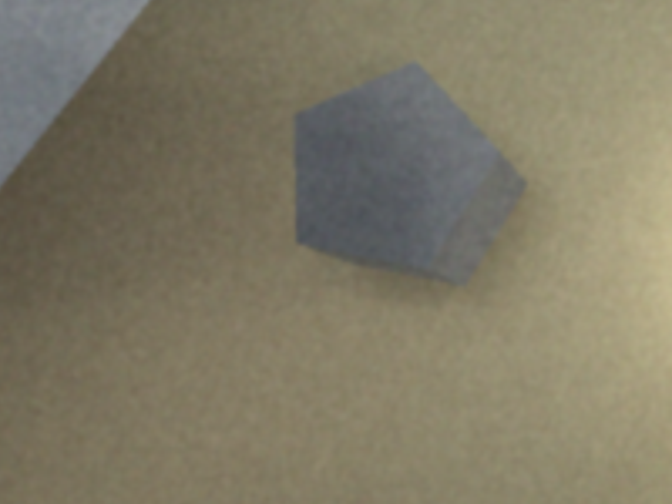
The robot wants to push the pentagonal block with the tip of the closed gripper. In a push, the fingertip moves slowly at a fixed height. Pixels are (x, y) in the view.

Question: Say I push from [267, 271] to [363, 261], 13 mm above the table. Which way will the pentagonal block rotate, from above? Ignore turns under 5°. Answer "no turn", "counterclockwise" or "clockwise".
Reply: counterclockwise
